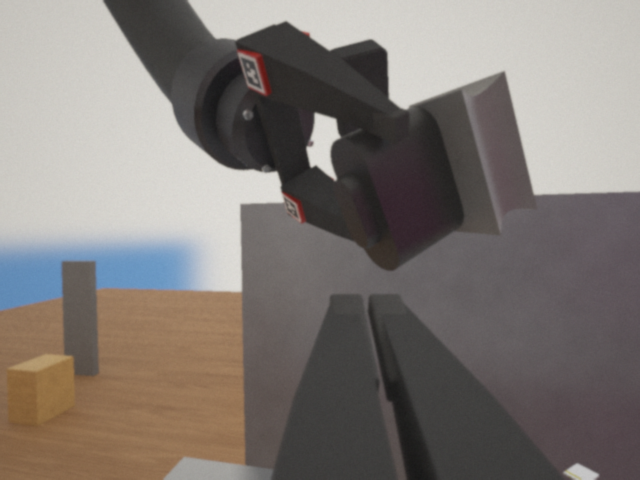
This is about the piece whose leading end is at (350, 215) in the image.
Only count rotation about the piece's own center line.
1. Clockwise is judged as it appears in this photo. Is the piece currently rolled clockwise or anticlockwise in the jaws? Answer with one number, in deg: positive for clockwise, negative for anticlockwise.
-31
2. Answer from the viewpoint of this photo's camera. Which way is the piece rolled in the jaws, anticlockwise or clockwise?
Anticlockwise
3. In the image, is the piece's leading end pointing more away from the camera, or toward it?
Toward
